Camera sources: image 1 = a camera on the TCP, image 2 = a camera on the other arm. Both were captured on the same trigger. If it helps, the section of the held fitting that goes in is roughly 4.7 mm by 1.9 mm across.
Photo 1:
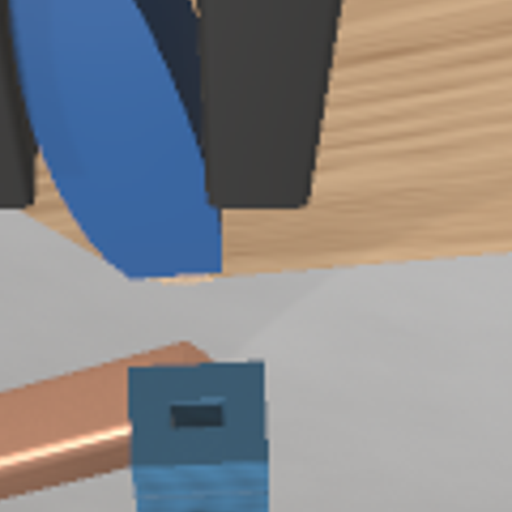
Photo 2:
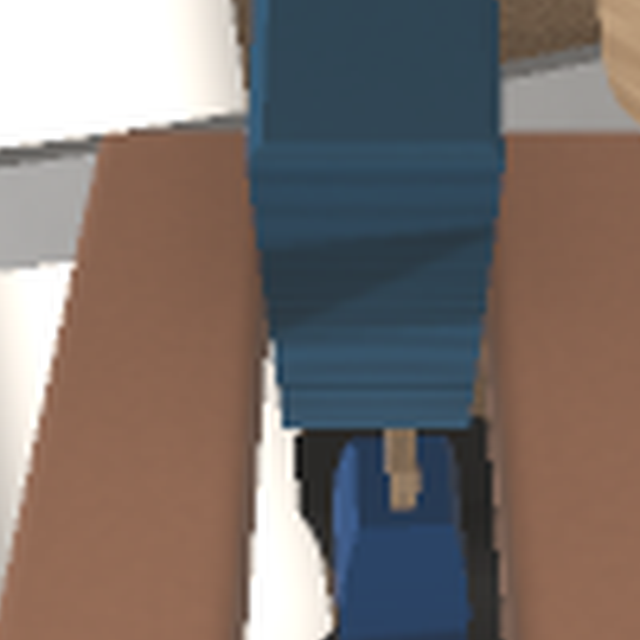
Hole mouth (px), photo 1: (197, 414)
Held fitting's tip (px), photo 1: (188, 273)
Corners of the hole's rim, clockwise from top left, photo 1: (170, 403), (223, 400), (224, 424), (171, 427)
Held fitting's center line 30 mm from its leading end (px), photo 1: (118, 83)
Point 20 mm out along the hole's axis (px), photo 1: (191, 320)
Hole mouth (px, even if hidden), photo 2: (375, 326)
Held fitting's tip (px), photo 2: (403, 446)
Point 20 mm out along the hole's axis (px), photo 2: (375, 426)
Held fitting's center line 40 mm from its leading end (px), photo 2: (397, 628)
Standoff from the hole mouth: 25 mm
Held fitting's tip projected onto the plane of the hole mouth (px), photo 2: (408, 326)
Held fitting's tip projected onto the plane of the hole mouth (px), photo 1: (196, 395)
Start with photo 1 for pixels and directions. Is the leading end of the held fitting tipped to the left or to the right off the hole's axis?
Right
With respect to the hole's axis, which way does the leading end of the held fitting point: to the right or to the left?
Right
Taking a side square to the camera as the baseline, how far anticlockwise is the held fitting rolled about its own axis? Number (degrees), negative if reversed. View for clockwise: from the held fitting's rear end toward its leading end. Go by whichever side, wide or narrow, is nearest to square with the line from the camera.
-19
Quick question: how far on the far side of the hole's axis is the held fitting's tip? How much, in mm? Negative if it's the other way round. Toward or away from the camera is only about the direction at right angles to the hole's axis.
+2
